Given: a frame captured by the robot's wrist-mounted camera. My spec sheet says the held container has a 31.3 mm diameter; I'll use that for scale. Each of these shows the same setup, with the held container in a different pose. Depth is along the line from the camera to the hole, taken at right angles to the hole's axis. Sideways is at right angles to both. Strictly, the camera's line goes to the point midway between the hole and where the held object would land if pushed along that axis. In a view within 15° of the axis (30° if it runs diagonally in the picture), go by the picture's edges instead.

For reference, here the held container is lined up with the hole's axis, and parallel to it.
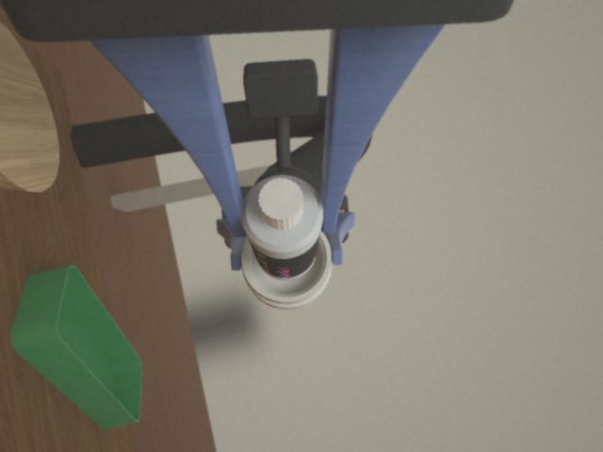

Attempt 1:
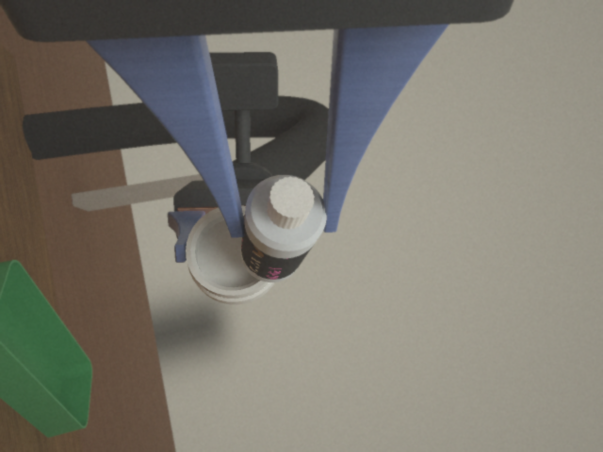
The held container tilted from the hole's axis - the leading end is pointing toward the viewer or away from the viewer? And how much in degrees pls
0.2° toward
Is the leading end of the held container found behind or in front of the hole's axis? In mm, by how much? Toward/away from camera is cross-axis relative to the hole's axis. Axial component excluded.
5.6 mm in front
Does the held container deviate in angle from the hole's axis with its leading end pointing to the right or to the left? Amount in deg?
4.8° left
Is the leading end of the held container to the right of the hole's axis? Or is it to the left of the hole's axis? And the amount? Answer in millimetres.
19.0 mm right
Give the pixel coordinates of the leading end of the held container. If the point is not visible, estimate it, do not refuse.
(271, 253)
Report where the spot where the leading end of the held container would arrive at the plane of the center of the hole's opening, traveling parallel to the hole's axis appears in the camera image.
(271, 254)
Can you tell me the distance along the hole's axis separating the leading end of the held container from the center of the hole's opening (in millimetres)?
2.8

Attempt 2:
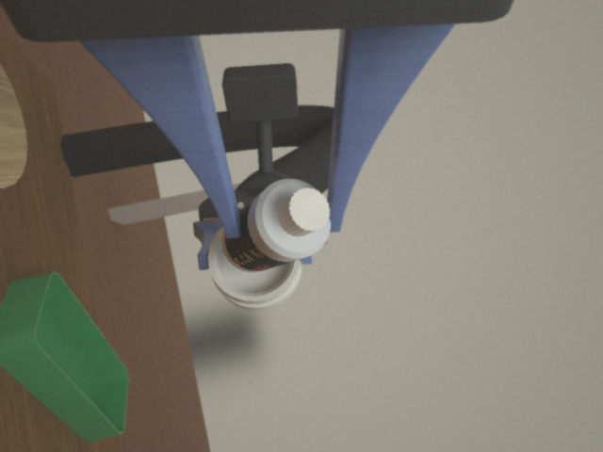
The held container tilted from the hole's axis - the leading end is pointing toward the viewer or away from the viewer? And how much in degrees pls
15.7° away
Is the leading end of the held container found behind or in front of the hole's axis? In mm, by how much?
3.7 mm behind
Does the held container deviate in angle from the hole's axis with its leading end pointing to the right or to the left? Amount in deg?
18.6° left
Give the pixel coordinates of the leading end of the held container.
(250, 242)
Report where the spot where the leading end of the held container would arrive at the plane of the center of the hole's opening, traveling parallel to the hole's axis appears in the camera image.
(253, 248)
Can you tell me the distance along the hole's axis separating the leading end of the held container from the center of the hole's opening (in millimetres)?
10.7
